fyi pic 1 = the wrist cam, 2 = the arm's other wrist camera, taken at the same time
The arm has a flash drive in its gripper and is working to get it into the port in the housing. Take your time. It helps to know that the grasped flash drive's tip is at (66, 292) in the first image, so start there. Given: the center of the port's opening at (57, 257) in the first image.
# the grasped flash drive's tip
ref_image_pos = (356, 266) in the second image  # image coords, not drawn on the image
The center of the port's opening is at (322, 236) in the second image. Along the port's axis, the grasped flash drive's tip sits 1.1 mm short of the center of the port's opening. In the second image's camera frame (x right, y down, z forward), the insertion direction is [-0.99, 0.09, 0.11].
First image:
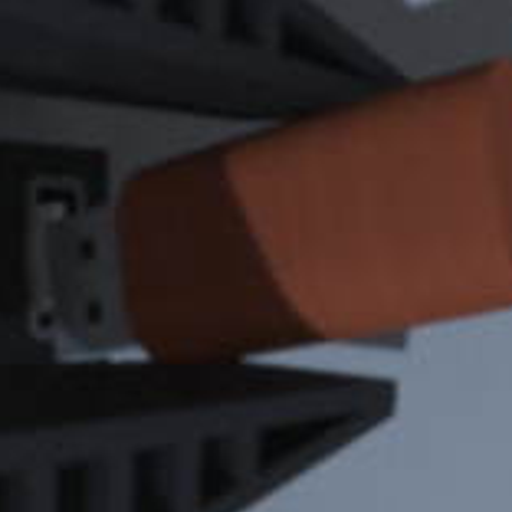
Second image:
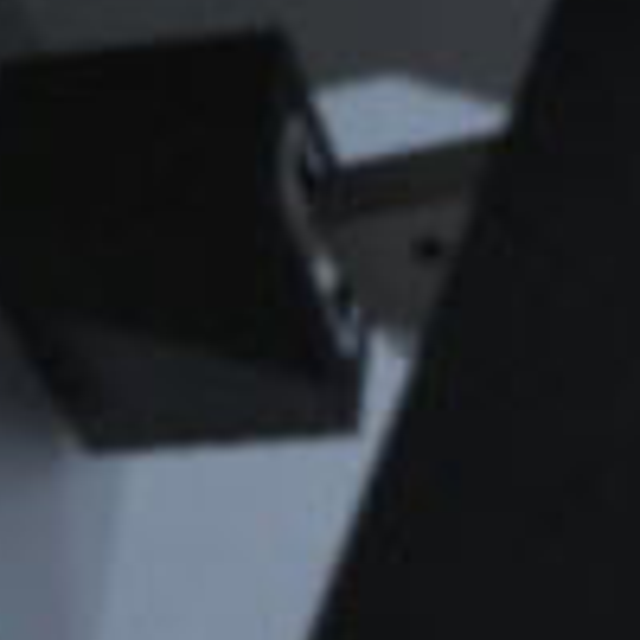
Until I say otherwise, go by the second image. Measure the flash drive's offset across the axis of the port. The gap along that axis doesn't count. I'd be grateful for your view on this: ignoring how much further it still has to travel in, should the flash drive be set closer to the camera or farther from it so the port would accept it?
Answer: closer

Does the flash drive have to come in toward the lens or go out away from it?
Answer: in

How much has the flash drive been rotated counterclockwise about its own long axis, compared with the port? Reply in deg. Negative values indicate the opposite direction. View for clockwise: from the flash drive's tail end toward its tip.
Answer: -1.1

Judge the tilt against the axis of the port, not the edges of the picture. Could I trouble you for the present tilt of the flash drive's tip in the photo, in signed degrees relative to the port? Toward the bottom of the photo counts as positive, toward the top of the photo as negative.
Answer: +5.7°

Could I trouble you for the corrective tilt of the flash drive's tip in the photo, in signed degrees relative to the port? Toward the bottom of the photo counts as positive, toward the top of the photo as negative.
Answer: -5.7°

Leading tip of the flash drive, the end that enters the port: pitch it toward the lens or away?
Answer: Toward the lens

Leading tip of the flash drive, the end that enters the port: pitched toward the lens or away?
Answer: Away
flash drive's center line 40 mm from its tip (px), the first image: (451, 196)
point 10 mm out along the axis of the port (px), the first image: (135, 254)
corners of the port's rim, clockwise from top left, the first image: (36, 186), (76, 189), (78, 327), (37, 328)
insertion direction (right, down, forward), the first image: [-0.85, 0.01, 0.53]
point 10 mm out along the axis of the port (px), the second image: (503, 219)
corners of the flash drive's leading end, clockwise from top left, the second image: (315, 165), (404, 300), (396, 363), (304, 230)
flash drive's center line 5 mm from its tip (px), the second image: (440, 250)
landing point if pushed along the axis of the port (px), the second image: (338, 268)
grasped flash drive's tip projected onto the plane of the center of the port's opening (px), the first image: (59, 292)
